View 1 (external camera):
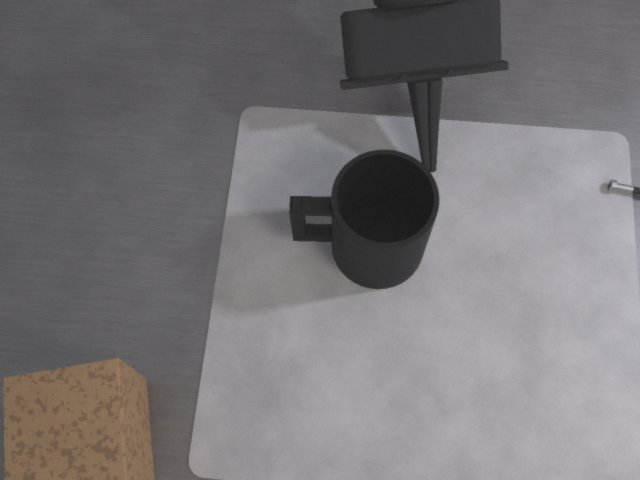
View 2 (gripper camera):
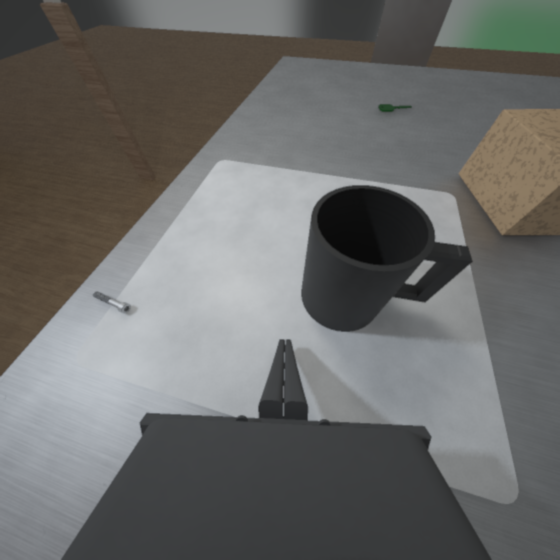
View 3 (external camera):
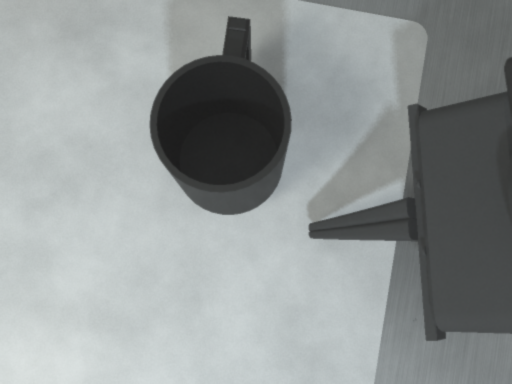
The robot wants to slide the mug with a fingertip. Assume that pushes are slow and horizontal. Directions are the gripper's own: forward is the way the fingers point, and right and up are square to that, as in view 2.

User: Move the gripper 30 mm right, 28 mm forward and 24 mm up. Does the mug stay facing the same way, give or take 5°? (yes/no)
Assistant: no

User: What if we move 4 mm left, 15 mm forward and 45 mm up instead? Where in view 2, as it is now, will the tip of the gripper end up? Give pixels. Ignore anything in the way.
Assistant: (281, 278)
